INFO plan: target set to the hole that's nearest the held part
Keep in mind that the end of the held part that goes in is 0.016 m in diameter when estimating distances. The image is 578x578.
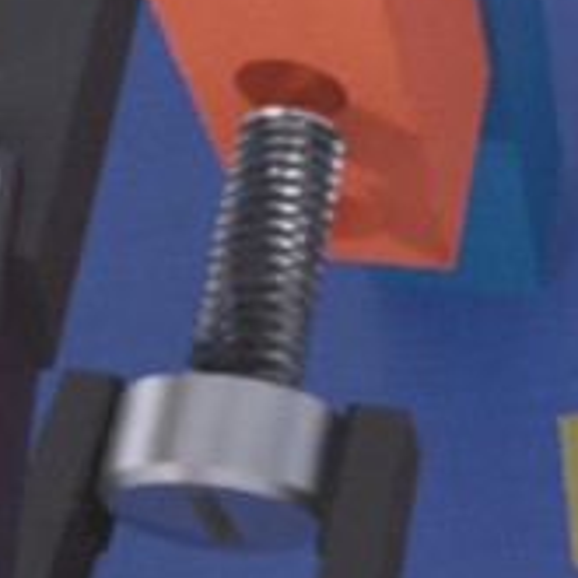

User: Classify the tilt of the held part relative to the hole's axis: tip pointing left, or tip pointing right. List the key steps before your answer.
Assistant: Tip at (293, 131)
50 mm back along its center line: (224, 474)
If it were straight, that would be at (205, 472)
The difference has a component of 18.3 px right
At about 7.88 px/mm, that's 18.3 / 7.88 = 2.3 mm
Its tail end leans asin(2.3 / 50) = 3° that way, so its tip points left
Answer: left
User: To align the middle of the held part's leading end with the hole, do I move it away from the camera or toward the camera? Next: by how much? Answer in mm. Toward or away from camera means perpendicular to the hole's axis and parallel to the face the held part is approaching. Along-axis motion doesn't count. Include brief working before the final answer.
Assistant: Tip at (293, 131), hole at (290, 90)
Gap along the axis ≈ 3.9 mm
Pushed straight in, it lands at (298, 108)
Its miss has a component of 15.8 px away from the camera
Scale that way ≈ 3.34 px/mm
Offset = 15.8 / 3.34 = 4.7 mm
Answer: 4.7 mm toward
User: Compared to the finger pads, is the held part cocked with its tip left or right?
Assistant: left
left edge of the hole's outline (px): (233, 76)
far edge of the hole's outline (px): (284, 116)
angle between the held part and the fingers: 4°
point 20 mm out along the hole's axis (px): (258, 214)
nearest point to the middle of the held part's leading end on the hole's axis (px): (284, 113)
